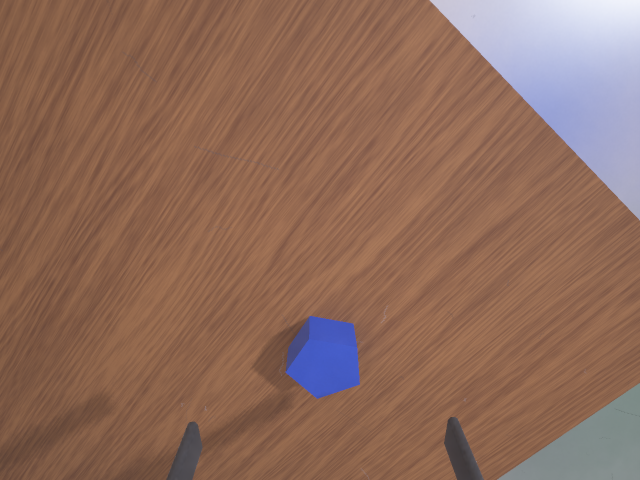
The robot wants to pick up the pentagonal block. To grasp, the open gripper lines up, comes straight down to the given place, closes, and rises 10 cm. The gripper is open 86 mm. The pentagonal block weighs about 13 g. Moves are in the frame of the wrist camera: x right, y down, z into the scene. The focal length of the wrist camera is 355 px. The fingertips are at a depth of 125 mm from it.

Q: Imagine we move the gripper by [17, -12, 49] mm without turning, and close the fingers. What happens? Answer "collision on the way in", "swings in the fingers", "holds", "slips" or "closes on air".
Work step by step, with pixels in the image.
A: Open fingertips: [268, 356] and [444, 353]
Their height above the table: 5 mm
Way in: clear.
The fingers overlap it by 12 mm from their tips.
Width at the pads: 33 mm
Once gripped, the pads press on it head-on.
Weight: about 13 g
Center of mass: [325, 356], 3 mm horizontally from the middle of where it's gripped
The pads can hold that.
Answer: holds

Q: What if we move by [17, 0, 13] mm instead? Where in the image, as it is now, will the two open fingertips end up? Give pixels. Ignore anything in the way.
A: [255, 415] and [476, 411]
